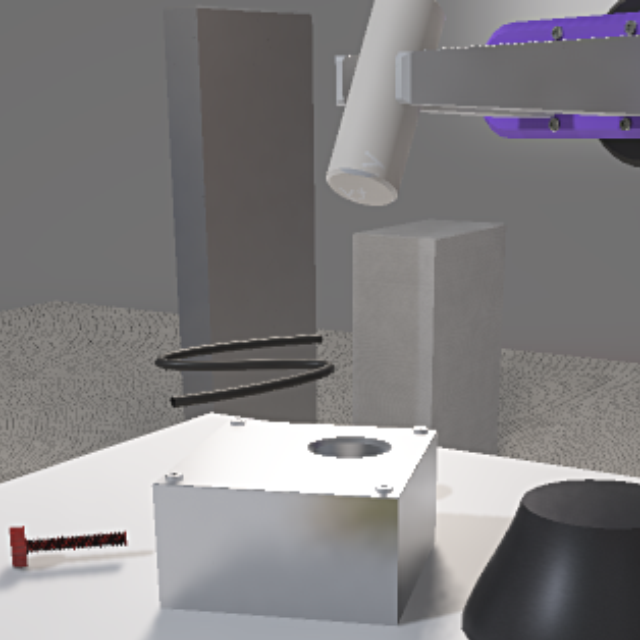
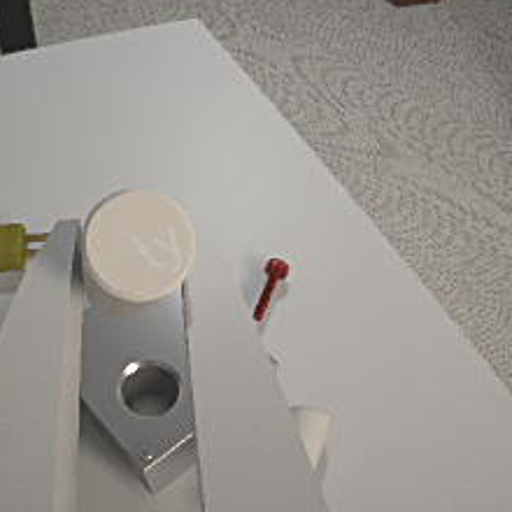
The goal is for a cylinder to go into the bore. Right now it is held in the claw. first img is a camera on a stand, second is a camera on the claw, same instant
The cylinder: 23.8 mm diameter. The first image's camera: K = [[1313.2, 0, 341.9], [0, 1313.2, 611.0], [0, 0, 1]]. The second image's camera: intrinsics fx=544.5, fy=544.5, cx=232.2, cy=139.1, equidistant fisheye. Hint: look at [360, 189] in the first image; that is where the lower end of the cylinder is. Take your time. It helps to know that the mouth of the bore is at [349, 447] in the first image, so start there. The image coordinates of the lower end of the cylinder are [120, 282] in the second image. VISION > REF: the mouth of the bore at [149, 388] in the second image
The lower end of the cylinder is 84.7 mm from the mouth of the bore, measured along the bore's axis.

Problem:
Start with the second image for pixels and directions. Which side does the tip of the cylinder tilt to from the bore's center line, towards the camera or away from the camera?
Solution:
Away
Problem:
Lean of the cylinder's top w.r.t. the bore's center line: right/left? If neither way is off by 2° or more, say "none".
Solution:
Right
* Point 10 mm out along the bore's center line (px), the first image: [349, 418]
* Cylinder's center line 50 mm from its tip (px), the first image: [399, 47]
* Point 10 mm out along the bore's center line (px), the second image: [147, 378]
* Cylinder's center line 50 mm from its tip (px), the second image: [133, 254]
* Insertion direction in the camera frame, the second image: [-0.03, 0.79, 0.62]
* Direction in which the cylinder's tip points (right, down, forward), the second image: [-0.25, 0.38, 0.89]
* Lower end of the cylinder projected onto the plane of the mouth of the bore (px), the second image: [146, 396]
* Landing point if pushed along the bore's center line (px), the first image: [360, 446]
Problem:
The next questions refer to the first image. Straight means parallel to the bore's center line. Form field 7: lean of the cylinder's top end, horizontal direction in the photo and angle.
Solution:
Right, 15°
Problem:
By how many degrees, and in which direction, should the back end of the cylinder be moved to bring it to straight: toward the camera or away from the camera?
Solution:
28°, toward the camera
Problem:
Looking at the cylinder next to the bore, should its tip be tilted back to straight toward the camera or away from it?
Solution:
Its tip should be tilted back away from the camera.
